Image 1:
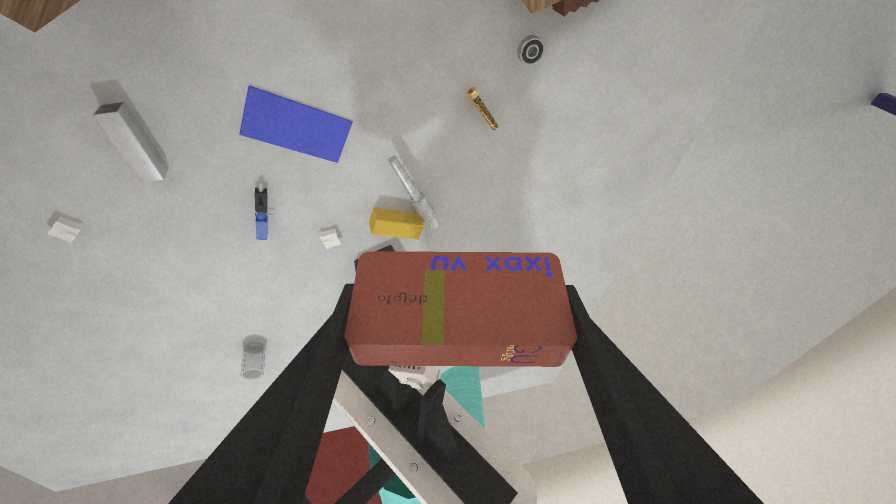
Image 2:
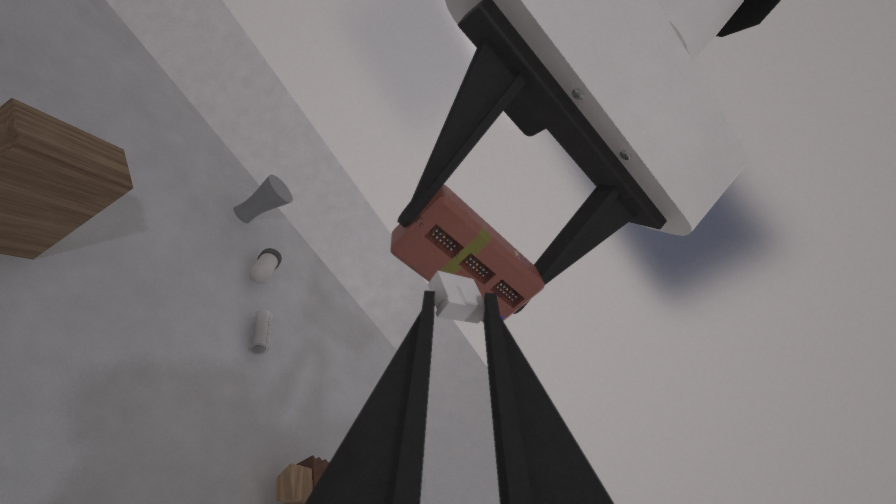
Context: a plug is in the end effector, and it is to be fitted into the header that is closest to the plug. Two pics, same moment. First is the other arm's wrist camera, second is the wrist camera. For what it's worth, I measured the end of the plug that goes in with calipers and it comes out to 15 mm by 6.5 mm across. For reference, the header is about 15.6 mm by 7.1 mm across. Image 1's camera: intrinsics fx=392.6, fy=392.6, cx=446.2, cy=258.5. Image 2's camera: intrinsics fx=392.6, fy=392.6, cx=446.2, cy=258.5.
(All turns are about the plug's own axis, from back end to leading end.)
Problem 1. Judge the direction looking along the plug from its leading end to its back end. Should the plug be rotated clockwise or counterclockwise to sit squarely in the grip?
Clockwise
